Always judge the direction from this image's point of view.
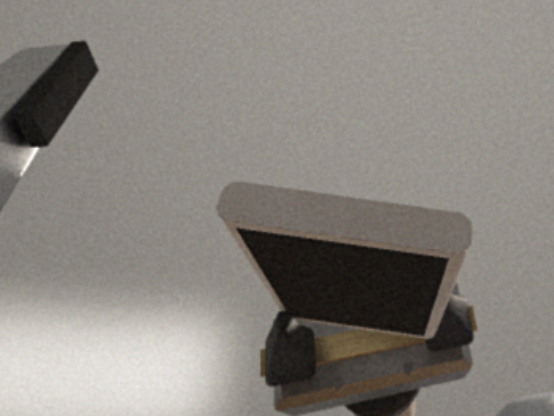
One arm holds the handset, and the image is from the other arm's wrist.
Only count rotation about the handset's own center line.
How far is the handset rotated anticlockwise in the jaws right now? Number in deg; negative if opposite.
-17
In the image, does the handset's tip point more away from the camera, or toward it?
toward
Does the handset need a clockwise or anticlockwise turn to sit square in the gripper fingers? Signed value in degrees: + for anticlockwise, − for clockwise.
17
